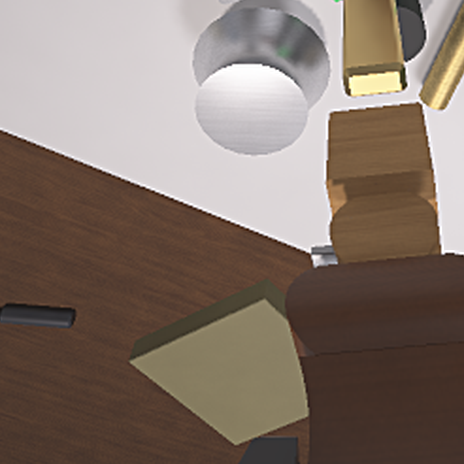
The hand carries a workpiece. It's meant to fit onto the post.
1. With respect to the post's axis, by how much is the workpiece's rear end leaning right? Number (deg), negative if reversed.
0

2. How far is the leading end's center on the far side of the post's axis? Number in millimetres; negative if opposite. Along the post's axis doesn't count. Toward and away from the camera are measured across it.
-0.1

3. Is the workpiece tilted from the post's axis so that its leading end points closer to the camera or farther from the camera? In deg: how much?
0°

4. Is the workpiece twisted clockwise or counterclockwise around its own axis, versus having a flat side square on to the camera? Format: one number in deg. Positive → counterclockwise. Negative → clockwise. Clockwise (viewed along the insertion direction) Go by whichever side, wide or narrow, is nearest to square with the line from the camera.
4

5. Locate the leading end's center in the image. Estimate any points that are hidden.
(378, 130)

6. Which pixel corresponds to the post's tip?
(374, 83)

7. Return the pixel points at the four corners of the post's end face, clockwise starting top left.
(348, 77), (398, 71), (401, 90), (351, 95)

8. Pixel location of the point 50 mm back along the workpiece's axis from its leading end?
(390, 311)

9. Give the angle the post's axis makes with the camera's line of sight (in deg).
36°

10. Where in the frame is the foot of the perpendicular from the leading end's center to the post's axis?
(377, 131)

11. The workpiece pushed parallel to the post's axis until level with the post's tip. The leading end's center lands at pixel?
(375, 83)
